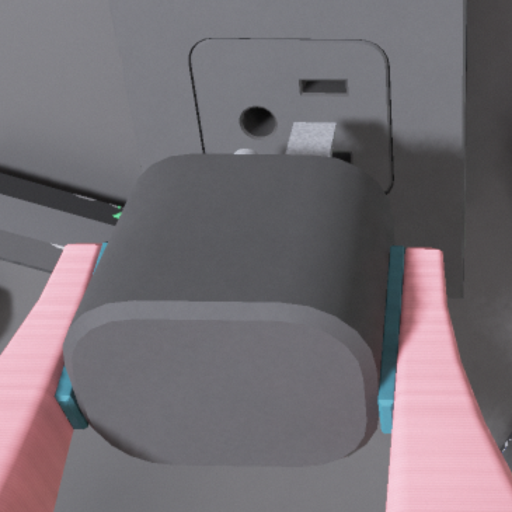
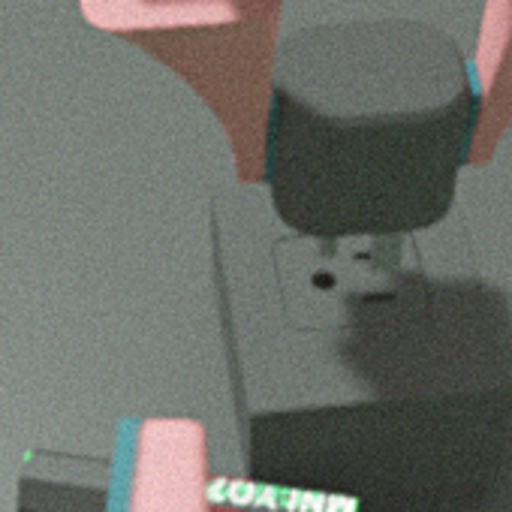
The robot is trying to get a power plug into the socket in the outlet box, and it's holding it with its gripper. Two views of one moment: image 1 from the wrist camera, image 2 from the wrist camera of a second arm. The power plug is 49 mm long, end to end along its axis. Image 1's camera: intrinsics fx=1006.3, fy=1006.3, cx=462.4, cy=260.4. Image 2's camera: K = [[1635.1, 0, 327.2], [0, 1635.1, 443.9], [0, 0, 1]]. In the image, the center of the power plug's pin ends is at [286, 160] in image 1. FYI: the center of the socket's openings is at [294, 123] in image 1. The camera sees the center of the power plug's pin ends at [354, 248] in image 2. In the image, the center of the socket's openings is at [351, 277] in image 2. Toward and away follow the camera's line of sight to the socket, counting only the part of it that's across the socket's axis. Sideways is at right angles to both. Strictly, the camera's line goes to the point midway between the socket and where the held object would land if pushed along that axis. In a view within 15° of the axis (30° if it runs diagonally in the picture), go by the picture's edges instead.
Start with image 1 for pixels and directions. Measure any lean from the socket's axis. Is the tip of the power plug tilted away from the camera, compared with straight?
No
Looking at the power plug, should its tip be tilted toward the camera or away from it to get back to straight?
away
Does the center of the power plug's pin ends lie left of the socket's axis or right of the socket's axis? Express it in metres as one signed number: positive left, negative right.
-0.0005
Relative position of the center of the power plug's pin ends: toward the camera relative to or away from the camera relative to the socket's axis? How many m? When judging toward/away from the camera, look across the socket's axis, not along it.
Away, 0.0013 m
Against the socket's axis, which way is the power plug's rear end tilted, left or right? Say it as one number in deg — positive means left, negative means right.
-1.7
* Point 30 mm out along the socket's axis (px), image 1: [261, 224]
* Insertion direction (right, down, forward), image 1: [0.01, -0.57, 0.82]
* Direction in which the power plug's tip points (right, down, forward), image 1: [0.01, -0.64, 0.77]
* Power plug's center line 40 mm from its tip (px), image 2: [367, 104]
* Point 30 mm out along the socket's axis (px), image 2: [358, 168]
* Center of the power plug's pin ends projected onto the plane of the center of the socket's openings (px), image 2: [352, 282]
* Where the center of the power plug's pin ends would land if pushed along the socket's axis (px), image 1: [295, 131]
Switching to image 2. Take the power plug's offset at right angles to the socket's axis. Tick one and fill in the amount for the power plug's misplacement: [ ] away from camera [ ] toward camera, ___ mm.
Toward camera, 1.3 mm
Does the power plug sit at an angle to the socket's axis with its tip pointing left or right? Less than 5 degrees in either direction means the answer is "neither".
neither
